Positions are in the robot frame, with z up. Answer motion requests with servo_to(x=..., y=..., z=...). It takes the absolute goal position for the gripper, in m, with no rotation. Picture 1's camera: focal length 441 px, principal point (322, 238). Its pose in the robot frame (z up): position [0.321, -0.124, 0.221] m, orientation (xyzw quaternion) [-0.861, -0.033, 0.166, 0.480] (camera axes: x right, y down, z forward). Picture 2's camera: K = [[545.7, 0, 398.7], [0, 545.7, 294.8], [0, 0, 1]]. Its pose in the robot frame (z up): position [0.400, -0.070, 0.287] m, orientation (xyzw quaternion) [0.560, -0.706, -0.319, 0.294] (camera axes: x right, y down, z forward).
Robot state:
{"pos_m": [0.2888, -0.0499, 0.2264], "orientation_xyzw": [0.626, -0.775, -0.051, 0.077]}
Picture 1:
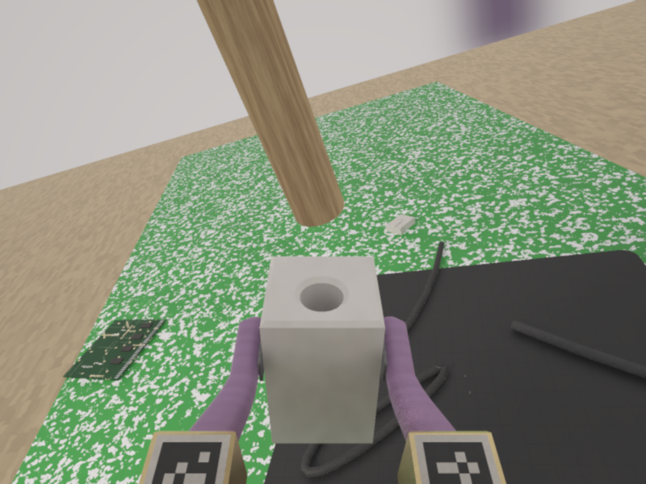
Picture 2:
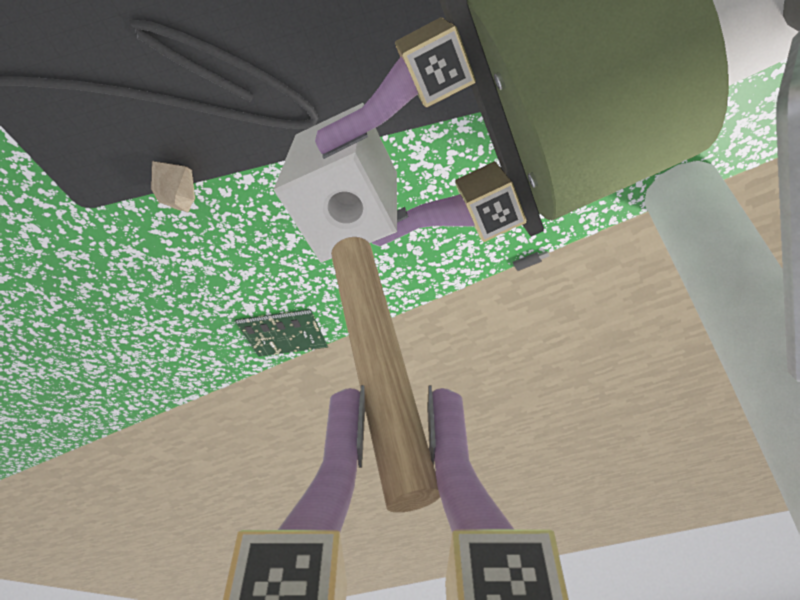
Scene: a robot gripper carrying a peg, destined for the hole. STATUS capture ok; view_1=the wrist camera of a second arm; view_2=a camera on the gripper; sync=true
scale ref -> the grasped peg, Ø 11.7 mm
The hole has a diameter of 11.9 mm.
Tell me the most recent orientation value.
[0.626, -0.775, -0.051, 0.077]

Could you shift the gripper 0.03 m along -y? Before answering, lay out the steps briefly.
Now at [0.2888, -0.0499, 0.2264]
Move by [0.0000, -0.0300, 0.0000]
x: 0.2888 + 0.0000 = 0.2888
y: -0.0499 - 0.0300 = -0.0799
z: 0.2264 + 0.0000 = 0.2264
Answer: servo_to(x=0.2888, y=-0.0799, z=0.2264)

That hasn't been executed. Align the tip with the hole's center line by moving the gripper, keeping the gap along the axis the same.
servo_to(x=0.2884, y=-0.0457, z=0.2265)
